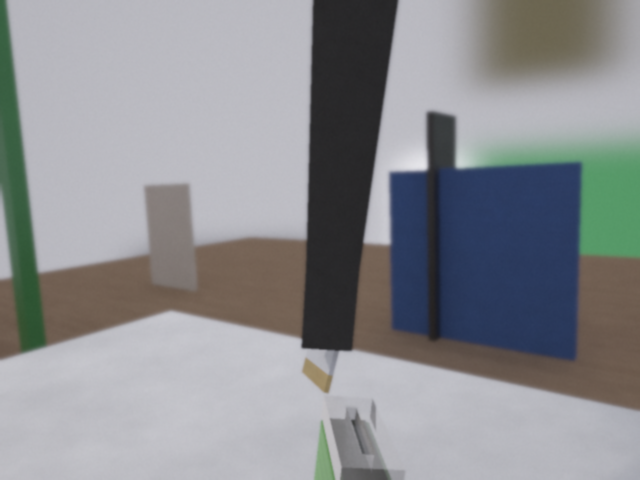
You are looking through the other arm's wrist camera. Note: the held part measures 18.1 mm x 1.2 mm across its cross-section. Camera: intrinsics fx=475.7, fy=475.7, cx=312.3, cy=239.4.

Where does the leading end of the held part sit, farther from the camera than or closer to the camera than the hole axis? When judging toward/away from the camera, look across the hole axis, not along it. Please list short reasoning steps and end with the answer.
Leading end at (314, 382), hole at (359, 427)
Gap along the axis ≈ 3.8 mm
Pushed straight in, it lands at (312, 397)
Its miss has a component of 22.9 px farther from the camera
Scale that way ≈ 2.09 px/mm
Offset = 22.9 / 2.09 = 11.0 mm
Answer: Farther
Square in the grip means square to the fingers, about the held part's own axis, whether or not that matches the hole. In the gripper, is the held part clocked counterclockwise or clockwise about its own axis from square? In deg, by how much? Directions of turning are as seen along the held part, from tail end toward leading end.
Counterclockwise, 14°
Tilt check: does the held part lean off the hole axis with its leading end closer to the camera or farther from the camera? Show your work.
If it were straight, the held part would be seen about 66° from end-on
It's seen about 79° from end-on
Its tail end leans 79 - 66 = 13° farther from the camera, so its leading end points closer to the camera
Answer: Closer
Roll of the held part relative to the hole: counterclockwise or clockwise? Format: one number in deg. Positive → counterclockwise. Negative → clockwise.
10
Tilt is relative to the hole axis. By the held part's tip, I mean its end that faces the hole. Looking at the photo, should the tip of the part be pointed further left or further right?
It should be pointed further right.
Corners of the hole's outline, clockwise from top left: (346, 405), (356, 406), (374, 453), (362, 453)
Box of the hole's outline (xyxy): [346, 405, 374, 453]
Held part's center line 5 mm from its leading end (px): (319, 361)
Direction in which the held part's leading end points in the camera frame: [-0.25, 0.96, -0.09]
